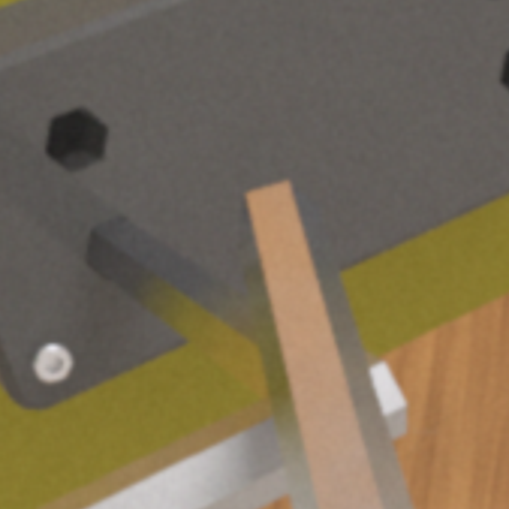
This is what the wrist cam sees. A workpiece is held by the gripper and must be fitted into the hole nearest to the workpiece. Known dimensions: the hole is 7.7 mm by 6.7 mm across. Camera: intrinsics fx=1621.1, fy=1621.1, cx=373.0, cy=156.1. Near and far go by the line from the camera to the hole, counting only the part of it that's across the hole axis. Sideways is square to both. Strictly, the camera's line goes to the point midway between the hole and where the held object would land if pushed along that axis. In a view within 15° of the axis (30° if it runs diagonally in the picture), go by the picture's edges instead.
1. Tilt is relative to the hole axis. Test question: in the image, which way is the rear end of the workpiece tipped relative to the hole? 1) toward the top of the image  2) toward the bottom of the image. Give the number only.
2
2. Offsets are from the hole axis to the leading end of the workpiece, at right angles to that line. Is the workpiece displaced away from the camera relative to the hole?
Yes
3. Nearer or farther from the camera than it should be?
farther
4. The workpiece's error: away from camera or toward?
Away from the camera.
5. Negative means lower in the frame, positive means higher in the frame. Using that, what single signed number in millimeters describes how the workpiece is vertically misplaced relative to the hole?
+2.3 mm
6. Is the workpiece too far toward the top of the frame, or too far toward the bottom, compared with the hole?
Too far toward the top
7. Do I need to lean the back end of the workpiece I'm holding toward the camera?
No.
